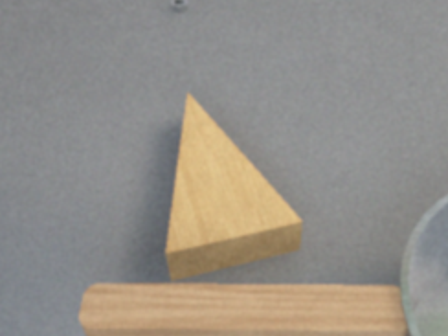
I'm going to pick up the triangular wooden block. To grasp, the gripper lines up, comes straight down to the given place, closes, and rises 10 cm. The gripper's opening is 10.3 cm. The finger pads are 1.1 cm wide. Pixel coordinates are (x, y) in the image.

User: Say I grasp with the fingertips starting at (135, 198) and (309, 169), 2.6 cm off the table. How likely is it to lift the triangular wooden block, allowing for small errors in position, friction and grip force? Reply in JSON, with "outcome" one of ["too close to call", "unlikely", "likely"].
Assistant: {"outcome": "too close to call"}
